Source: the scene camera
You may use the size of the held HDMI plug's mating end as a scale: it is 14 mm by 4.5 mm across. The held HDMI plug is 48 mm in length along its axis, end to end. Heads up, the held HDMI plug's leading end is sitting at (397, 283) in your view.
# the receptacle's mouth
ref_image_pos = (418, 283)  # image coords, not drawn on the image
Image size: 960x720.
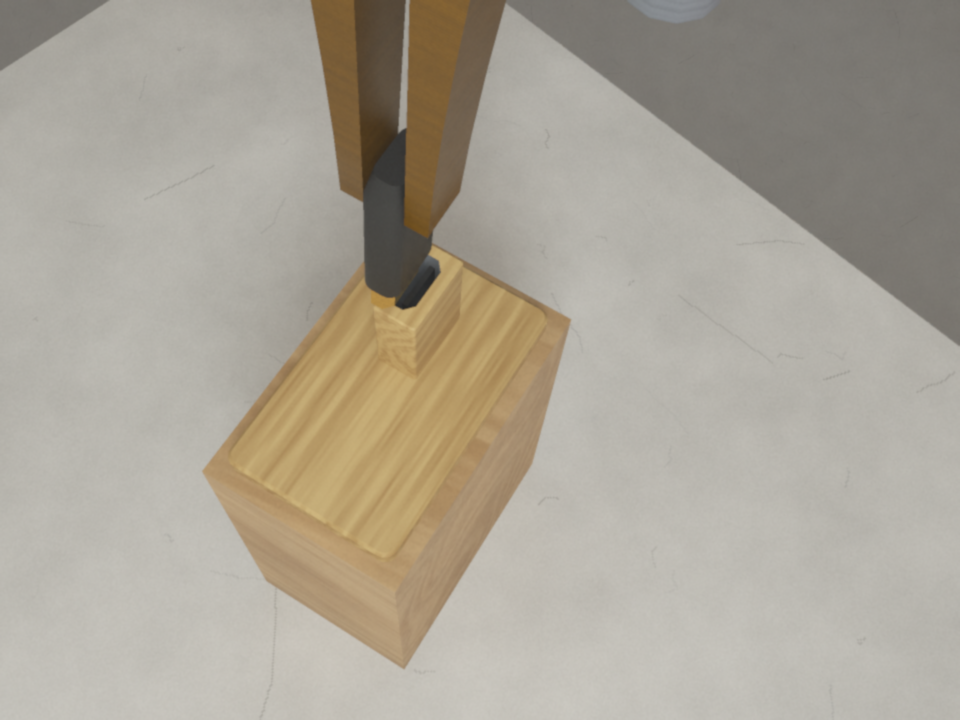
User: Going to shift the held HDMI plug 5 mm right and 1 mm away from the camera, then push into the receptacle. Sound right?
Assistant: Not yet. Swing the held HDMI plug's tail end 3 degrees left and 2 degrees away from the camera, pivoting on its tip. Then make that move, and guide it straight in.
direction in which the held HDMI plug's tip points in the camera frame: [-0.09, 0.39, 0.91]
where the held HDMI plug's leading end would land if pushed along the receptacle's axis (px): (397, 290)
